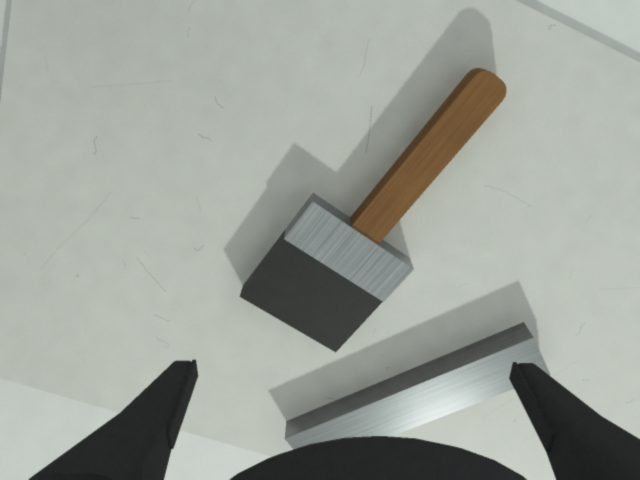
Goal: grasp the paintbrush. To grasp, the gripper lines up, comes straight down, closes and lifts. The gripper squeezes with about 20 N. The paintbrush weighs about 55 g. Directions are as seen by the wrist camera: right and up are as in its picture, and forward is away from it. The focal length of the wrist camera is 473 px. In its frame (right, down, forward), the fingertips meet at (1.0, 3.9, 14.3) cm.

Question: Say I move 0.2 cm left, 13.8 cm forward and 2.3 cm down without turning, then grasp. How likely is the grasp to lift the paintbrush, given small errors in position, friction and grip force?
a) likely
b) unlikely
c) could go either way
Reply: b

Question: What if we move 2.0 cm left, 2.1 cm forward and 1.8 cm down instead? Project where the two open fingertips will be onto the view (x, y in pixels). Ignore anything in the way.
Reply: (156, 401) and (430, 404)

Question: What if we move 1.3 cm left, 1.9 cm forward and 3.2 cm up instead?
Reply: (173, 260) and (449, 262)

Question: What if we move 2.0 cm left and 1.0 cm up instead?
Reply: (133, 333) and (446, 335)

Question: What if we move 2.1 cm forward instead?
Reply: (213, 351) and (486, 353)
